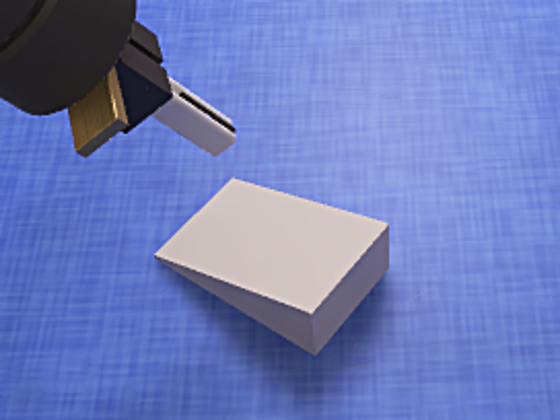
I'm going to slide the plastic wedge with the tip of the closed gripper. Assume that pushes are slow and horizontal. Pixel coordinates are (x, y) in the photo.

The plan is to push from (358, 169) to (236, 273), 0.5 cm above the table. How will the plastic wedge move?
It slides, and turns counterclockwise by about 55° (seen from above).
